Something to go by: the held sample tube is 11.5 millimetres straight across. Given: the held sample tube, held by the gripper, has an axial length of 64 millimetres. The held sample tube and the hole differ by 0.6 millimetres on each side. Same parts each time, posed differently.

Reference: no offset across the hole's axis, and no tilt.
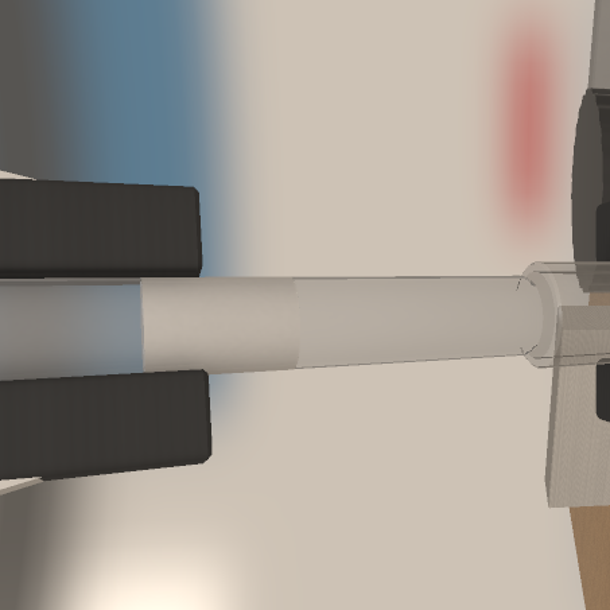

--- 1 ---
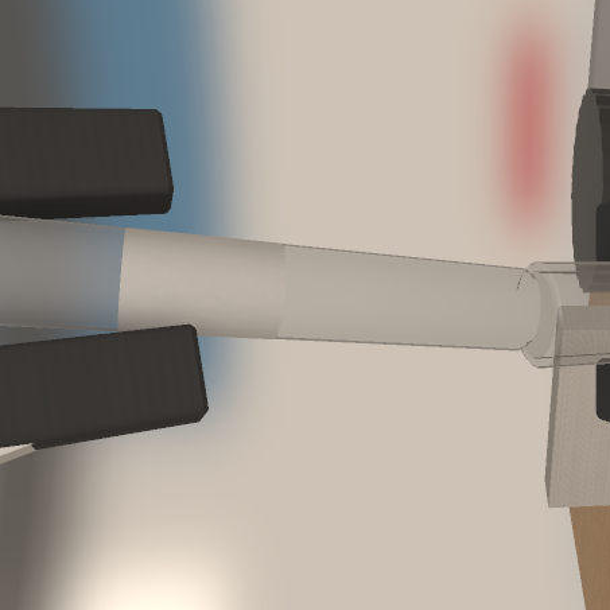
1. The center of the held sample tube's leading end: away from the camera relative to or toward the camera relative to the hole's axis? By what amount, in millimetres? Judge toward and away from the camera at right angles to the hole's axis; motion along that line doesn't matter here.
toward, 4.0 mm

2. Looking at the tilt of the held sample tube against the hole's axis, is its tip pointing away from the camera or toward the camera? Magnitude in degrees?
toward, 1.6°
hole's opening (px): (535, 315)
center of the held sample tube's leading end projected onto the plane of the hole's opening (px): (547, 309)

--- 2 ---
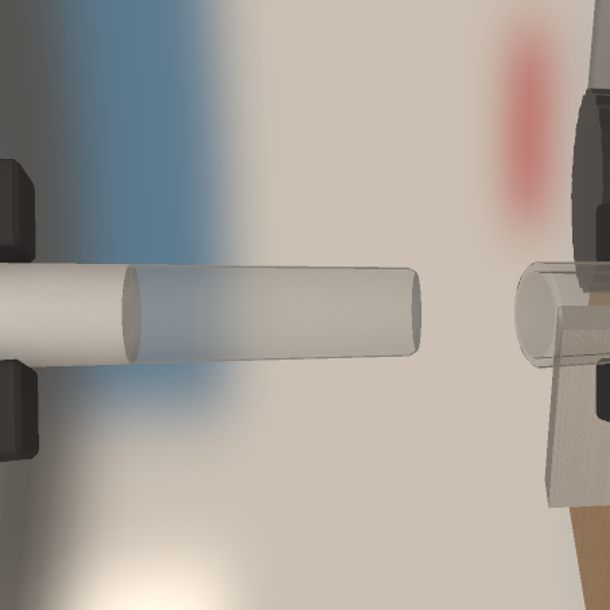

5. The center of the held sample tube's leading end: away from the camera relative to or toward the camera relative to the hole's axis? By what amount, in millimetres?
toward, 4.0 mm

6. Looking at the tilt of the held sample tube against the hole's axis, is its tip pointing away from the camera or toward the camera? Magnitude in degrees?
toward, 10.7°
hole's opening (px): (535, 315)
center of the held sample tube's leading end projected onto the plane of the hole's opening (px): (547, 308)

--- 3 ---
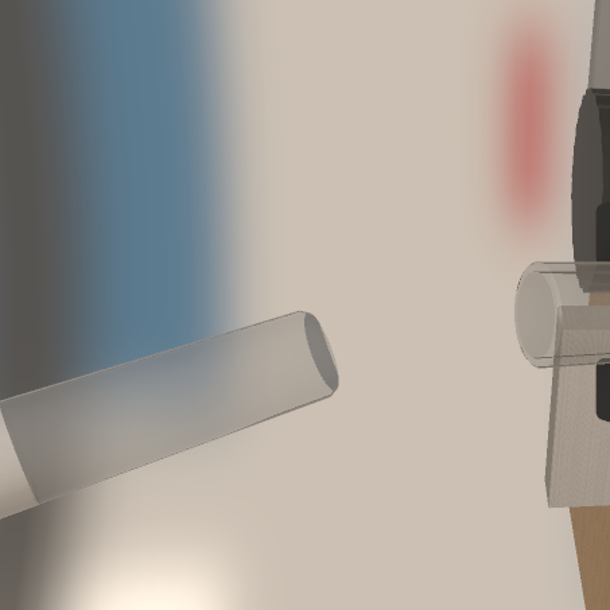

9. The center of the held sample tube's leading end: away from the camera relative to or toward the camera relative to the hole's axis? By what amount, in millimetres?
toward, 0.9 mm

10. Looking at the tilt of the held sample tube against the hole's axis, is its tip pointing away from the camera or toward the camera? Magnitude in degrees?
away, 3.4°
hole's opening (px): (535, 315)
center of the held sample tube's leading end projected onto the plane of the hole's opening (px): (538, 340)

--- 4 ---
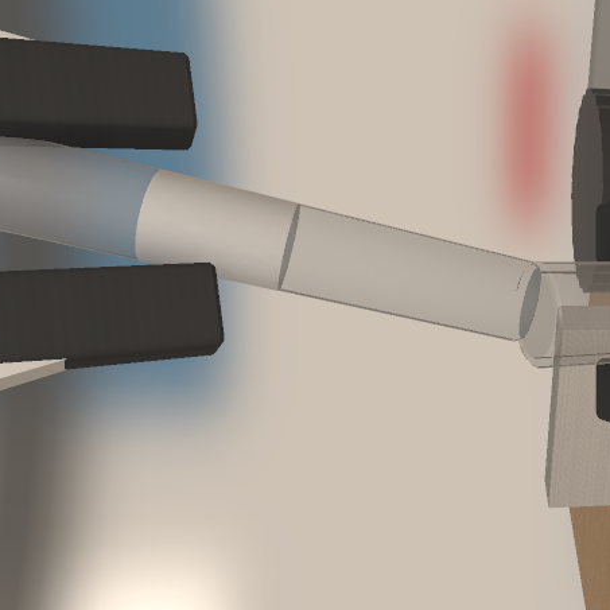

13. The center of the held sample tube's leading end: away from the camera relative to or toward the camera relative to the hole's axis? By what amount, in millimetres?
toward, 3.5 mm

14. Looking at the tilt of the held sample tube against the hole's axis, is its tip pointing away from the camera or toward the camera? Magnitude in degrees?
toward, 13.3°
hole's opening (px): (535, 315)
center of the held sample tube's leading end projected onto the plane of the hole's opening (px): (545, 302)

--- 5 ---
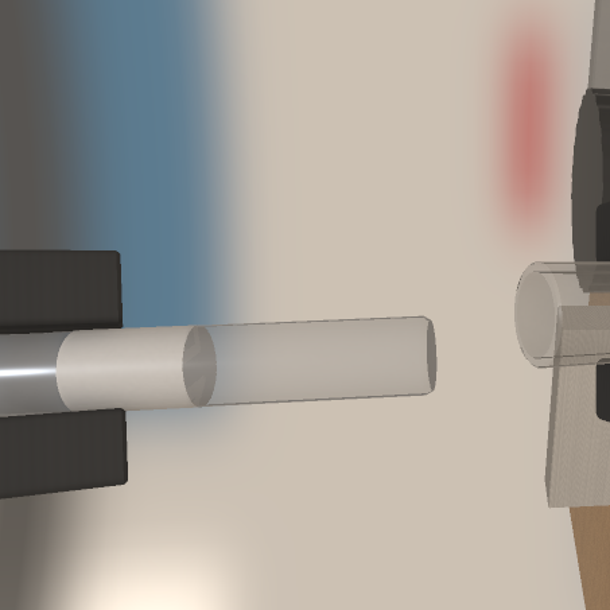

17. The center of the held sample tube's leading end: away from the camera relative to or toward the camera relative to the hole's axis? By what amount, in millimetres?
away, 7.5 mm

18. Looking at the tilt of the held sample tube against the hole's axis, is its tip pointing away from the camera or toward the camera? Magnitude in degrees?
toward, 26.1°
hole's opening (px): (535, 315)
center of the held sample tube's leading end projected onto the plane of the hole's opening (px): (515, 350)

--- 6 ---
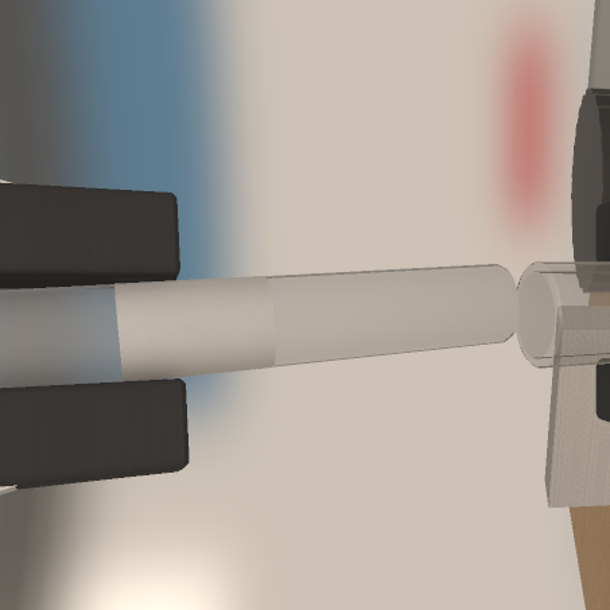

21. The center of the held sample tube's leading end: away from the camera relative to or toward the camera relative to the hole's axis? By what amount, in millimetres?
away, 2.5 mm

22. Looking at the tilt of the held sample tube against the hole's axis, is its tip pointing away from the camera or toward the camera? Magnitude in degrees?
toward, 0.3°
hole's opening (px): (535, 315)
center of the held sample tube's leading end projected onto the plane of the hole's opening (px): (527, 302)

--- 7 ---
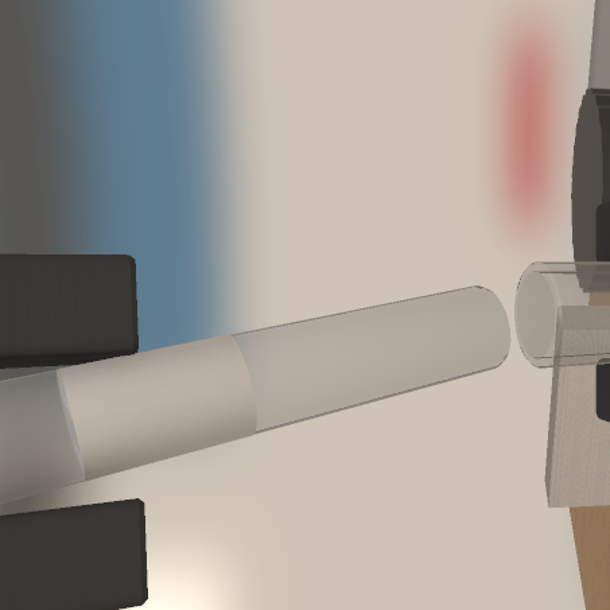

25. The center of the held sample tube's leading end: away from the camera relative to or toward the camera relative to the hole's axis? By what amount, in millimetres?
toward, 4.8 mm

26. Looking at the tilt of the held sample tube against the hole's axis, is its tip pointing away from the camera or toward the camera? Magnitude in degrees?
away, 6.1°
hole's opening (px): (535, 315)
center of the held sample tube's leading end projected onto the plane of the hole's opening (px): (550, 323)
